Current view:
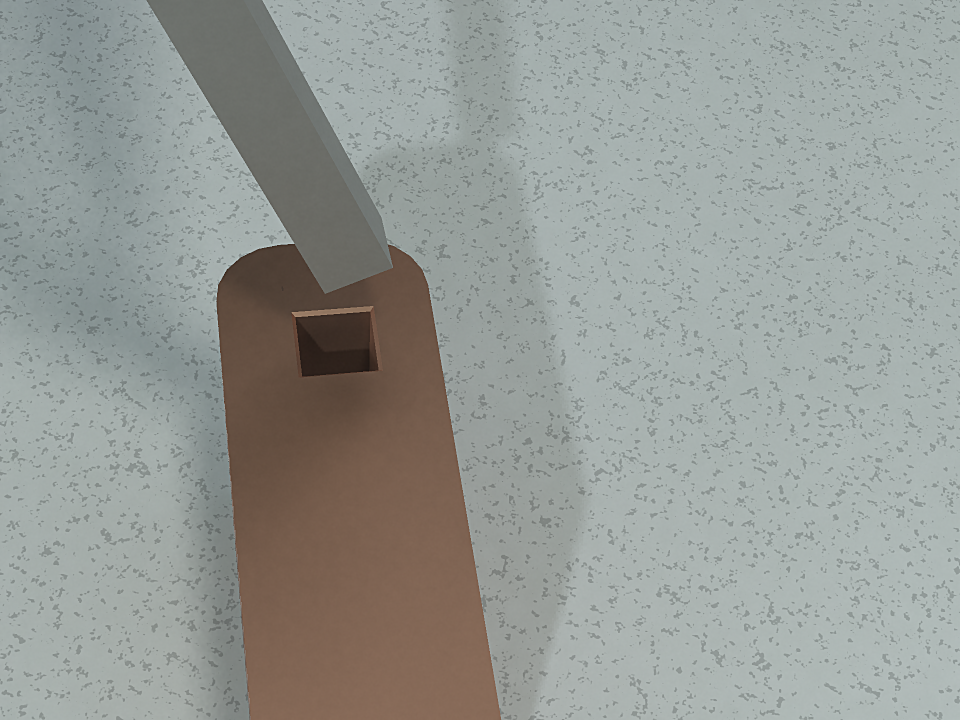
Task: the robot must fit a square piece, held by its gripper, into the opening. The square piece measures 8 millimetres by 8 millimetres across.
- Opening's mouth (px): (336, 341)
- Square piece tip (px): (353, 255)
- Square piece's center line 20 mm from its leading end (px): (282, 131)
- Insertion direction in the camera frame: [-0.05, 0.61, 0.79]
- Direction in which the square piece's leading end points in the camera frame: [0.32, 0.59, 0.74]
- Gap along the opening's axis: 13 mm
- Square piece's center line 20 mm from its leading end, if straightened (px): (354, 125)
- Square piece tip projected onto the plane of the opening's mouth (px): (353, 327)
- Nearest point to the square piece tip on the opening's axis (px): (336, 269)
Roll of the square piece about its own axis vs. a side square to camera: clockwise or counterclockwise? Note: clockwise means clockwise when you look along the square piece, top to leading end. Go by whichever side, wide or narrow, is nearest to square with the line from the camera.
Clockwise
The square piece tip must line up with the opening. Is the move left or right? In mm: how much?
2 mm left
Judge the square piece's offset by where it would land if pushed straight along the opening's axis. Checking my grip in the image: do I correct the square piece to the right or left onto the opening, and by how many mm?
Left, 2 mm
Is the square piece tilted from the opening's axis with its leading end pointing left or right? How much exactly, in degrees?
22° right
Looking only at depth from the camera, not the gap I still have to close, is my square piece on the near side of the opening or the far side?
It's on the far side.
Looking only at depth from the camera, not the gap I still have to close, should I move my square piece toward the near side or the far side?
Toward the near side.
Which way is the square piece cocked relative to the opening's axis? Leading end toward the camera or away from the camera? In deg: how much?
2° toward
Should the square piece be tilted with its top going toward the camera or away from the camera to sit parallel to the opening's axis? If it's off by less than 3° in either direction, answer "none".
none
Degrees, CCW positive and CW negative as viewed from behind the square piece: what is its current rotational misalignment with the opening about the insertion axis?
3°
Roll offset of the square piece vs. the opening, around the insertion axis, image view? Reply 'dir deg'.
ccw 3
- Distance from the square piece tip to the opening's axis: 3 mm
